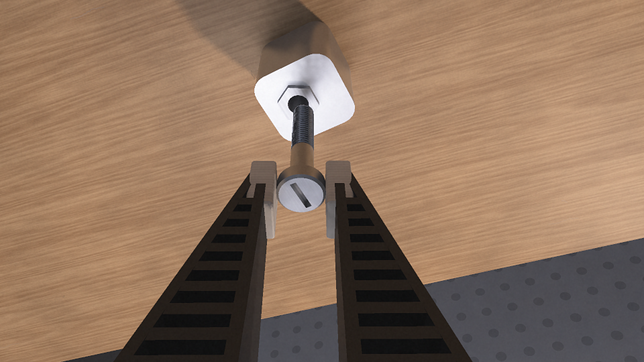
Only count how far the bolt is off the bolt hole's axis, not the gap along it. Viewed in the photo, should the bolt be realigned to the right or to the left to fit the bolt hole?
Left
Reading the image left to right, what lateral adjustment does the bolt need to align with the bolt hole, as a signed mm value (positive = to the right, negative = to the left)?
-2.1 mm
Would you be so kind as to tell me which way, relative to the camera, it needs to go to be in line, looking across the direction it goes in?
Away from the camera
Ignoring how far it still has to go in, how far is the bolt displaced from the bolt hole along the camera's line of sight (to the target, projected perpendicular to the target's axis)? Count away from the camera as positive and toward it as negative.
-1.8 mm
